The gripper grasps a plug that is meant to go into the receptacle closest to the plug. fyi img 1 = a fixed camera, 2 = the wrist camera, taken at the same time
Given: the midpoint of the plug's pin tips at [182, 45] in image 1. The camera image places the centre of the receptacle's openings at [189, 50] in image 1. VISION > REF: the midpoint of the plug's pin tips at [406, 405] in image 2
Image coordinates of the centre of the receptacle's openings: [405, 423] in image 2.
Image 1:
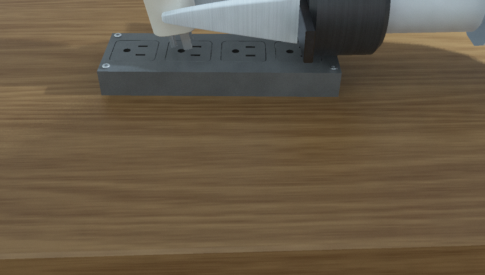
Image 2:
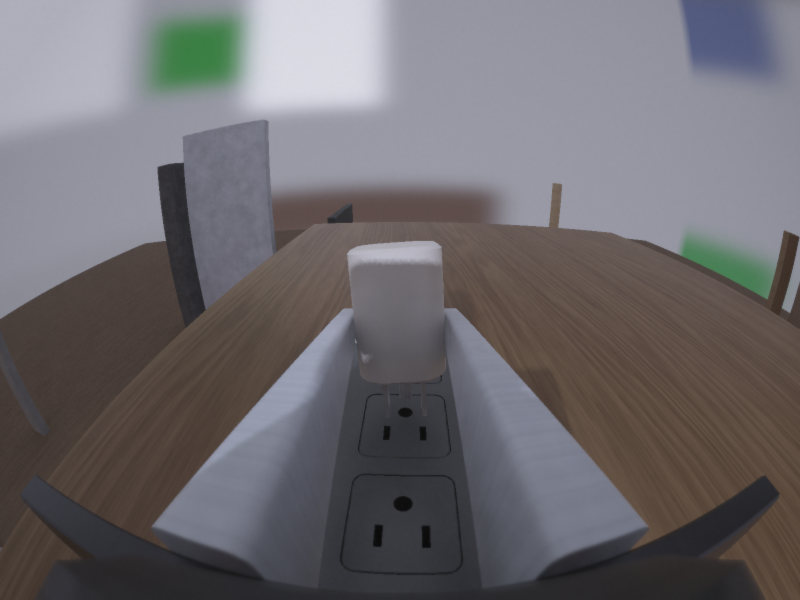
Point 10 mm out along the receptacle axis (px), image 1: [188, 38]
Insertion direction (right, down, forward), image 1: [-0.01, 0.78, 0.63]
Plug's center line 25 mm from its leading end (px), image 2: [401, 342]
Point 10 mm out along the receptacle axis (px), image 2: [405, 402]
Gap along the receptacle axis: 4 mm
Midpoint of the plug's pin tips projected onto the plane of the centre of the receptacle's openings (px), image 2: [406, 413]
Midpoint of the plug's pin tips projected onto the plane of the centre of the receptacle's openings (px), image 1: [182, 50]

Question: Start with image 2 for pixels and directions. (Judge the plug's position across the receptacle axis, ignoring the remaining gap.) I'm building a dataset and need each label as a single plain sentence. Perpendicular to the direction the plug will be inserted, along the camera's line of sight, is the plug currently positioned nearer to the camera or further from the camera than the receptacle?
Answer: It is positioned further from the camera.

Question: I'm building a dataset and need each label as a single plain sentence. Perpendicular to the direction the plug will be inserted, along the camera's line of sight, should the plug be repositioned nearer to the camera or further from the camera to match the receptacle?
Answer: It should be repositioned nearer to the camera.

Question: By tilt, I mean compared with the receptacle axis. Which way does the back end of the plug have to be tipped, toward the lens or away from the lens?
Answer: Toward the lens

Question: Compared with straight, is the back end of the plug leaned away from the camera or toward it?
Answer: Away from the camera

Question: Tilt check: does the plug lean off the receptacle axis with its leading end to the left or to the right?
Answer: Right

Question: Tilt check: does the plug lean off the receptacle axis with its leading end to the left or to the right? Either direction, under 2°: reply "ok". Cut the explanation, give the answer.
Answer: Right

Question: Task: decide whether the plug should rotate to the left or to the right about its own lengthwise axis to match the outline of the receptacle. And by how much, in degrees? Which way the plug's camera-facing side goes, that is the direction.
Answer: 1.6° left

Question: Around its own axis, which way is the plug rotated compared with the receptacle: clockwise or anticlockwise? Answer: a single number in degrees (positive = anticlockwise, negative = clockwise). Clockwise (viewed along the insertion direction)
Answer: 1.6

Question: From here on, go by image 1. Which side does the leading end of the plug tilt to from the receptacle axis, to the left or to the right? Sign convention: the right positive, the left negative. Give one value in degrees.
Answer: 10.0

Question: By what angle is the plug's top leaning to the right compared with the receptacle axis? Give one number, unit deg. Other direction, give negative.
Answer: -10.0
